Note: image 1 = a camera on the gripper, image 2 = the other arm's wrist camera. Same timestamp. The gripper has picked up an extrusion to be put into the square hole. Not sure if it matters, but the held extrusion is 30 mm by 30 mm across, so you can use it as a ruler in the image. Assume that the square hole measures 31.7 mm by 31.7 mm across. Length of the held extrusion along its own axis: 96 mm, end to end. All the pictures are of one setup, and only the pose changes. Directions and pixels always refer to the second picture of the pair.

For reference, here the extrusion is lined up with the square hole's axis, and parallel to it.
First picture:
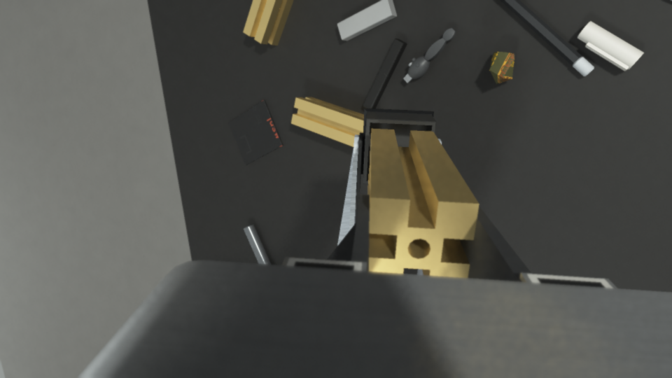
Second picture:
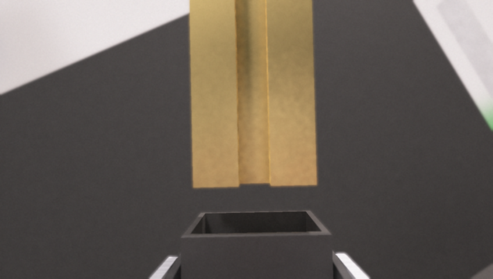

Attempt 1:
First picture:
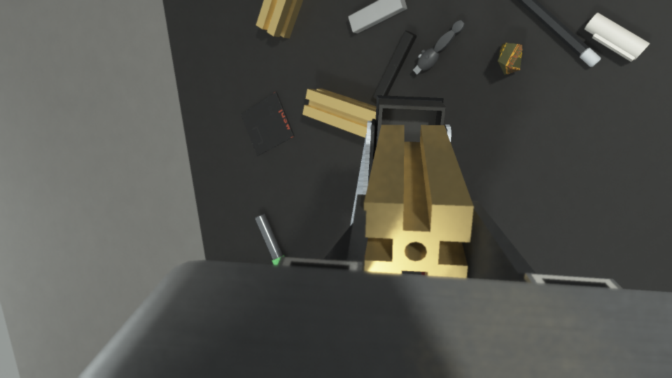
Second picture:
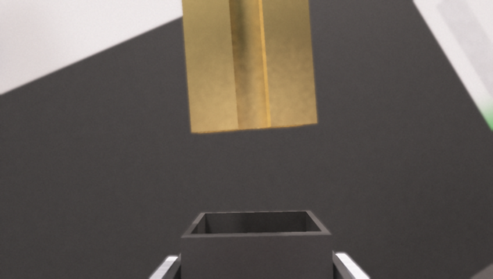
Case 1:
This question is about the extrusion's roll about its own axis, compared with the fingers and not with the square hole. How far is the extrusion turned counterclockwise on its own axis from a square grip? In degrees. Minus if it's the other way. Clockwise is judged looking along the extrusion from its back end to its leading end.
3

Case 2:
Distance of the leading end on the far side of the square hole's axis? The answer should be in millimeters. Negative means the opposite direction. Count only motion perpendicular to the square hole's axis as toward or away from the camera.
-2

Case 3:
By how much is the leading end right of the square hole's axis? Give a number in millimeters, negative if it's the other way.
-1
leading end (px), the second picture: x=251, y=128
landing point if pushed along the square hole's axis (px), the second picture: x=253, y=222

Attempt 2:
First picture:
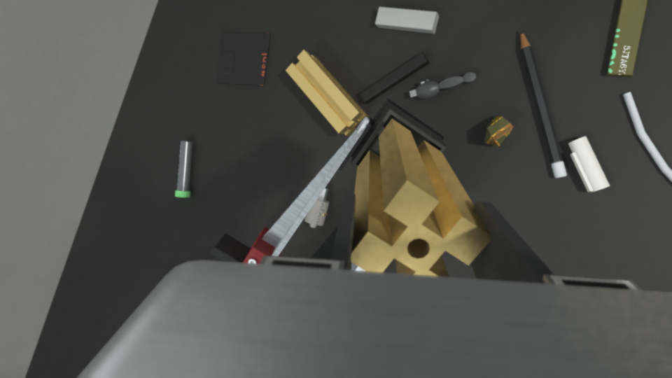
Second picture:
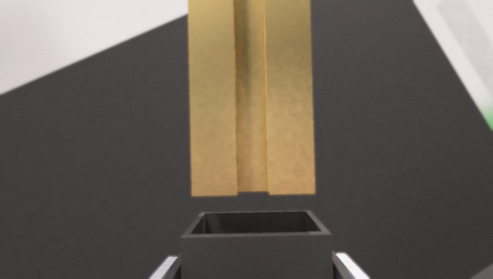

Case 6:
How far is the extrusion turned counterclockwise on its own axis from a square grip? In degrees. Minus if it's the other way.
-31

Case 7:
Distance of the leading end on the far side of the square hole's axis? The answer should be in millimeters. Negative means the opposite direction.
0

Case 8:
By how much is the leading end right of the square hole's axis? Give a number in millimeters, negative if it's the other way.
0
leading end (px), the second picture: x=253, y=188
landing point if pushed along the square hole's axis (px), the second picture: x=254, y=220

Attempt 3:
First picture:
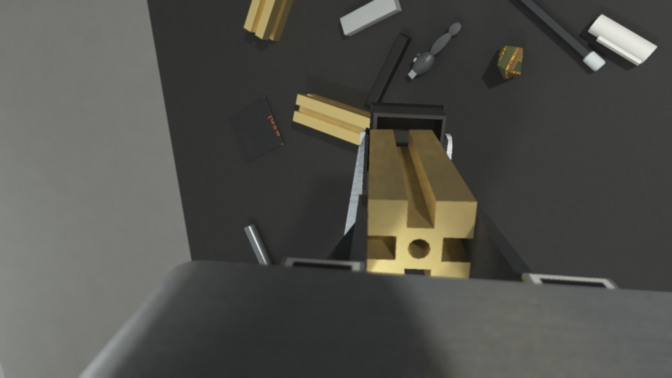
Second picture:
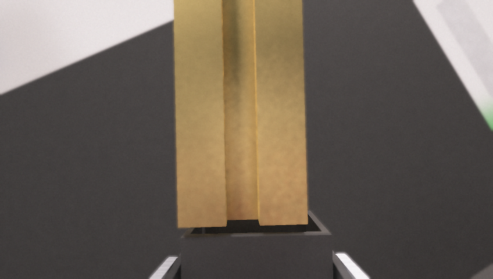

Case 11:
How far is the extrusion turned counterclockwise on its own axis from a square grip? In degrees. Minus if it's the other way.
2

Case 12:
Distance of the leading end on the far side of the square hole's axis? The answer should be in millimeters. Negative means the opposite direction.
-5

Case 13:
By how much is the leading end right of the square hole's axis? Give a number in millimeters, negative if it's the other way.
-4
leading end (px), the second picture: x=242, y=215
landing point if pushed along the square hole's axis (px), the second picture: x=242, y=224
